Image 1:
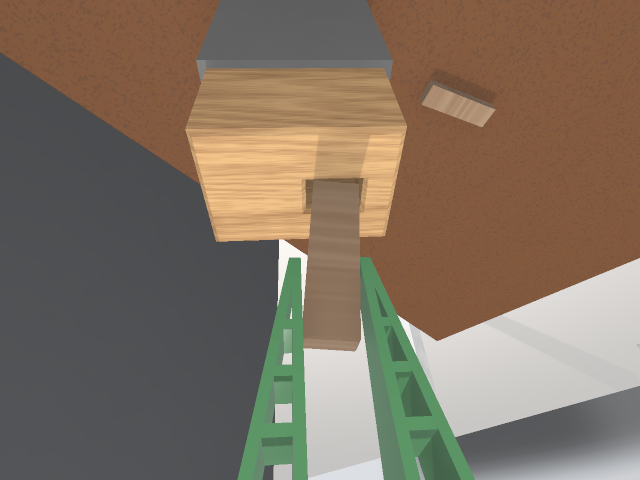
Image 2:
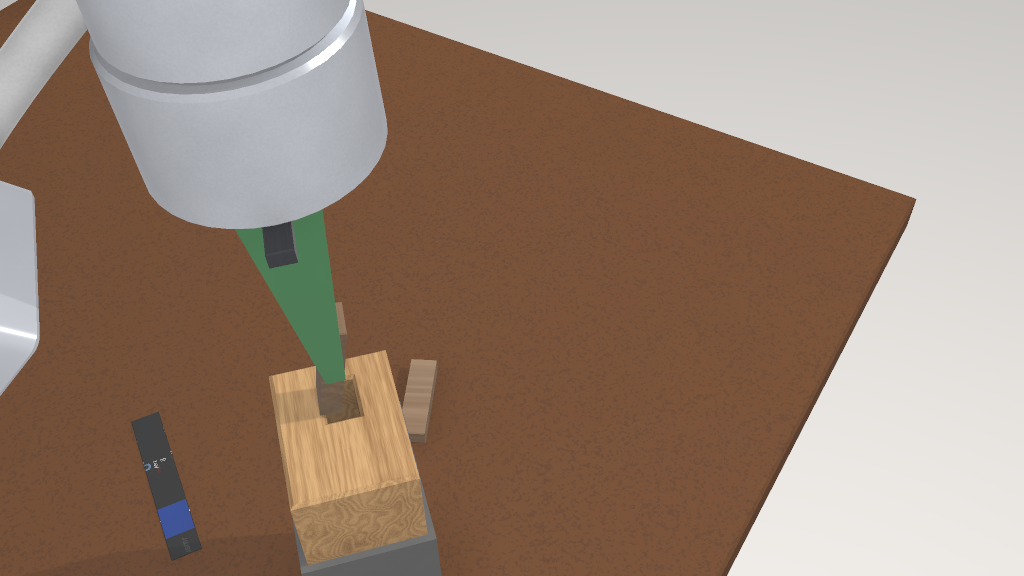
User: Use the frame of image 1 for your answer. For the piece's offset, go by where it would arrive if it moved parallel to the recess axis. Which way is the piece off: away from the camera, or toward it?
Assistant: toward

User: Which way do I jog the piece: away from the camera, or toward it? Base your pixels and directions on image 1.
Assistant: away

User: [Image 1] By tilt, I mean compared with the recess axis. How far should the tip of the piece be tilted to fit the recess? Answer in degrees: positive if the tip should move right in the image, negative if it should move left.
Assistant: -7°

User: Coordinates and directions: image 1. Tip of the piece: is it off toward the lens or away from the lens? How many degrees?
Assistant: Toward the lens, 8°

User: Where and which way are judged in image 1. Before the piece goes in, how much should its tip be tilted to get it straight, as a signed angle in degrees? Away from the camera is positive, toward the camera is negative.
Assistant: +8°

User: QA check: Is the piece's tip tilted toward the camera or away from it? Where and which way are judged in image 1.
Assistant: The tip is tilted 8° toward the camera.

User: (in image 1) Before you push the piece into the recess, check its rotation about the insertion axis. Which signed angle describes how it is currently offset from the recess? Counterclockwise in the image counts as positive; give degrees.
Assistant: -3°

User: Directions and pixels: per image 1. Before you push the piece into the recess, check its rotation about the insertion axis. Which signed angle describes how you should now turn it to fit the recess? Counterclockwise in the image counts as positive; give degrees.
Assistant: +3°

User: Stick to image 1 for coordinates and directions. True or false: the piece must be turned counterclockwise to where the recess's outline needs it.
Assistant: True

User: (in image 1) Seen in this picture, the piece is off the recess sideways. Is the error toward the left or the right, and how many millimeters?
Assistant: Toward the right, 0.7 mm
